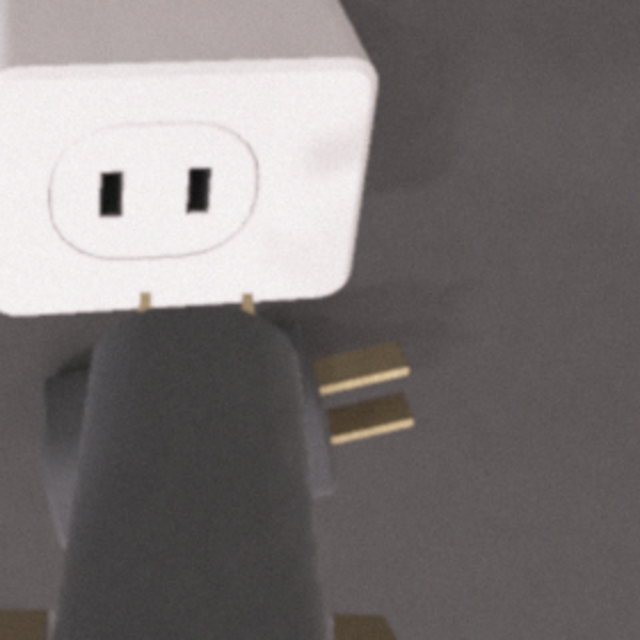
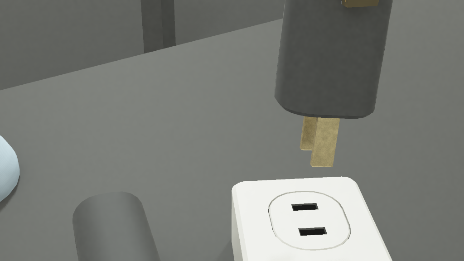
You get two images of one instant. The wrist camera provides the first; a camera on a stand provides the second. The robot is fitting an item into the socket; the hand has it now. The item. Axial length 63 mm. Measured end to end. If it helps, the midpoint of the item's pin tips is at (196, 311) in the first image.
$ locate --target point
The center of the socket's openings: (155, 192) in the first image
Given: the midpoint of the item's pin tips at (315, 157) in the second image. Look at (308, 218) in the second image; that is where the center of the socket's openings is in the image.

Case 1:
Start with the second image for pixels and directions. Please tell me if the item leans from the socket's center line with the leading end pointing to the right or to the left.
Left
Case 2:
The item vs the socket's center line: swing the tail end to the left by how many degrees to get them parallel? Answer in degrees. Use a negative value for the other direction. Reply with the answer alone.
3
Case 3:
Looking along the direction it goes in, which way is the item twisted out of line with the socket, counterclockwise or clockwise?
It's twisted 2° counterclockwise out of line.
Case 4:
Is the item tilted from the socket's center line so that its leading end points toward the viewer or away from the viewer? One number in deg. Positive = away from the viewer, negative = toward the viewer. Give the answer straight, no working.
-10
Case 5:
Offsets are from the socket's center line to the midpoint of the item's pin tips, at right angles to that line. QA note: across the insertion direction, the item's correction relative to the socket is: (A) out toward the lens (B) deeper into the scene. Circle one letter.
B
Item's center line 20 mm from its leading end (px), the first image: (194, 424)
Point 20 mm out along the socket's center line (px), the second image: (312, 165)
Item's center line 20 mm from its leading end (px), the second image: (324, 93)
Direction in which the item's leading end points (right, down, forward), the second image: [-0.09, 0.94, 0.34]
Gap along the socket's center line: 24.3 mm
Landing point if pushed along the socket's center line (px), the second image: (310, 223)
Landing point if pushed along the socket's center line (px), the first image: (171, 191)
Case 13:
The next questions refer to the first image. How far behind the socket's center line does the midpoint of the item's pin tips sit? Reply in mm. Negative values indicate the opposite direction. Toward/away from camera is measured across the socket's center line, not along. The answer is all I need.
0.5
